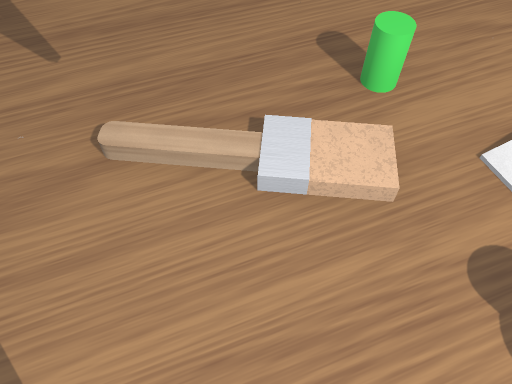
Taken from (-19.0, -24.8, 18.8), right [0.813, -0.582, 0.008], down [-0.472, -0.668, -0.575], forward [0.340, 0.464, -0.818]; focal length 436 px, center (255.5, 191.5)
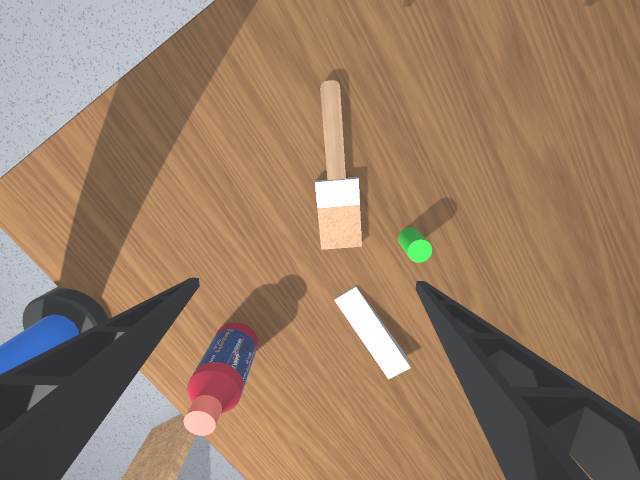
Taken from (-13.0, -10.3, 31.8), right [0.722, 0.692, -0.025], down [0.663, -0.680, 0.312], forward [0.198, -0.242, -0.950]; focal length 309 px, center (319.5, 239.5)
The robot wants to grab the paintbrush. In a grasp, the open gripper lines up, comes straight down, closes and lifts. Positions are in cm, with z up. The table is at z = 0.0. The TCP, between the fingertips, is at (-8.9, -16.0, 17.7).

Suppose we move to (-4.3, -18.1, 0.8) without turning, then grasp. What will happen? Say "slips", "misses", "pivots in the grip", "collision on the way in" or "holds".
misses

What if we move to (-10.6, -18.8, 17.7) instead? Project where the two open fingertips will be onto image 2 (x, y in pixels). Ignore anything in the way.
(141, 294) and (352, 298)

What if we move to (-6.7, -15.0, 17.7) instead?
(244, 295) and (459, 298)
